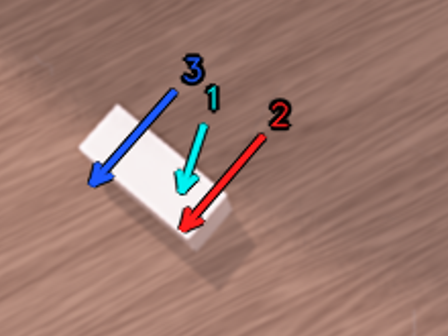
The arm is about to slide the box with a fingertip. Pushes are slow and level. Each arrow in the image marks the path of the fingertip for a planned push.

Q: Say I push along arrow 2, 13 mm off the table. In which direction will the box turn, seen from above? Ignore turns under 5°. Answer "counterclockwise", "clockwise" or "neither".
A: clockwise
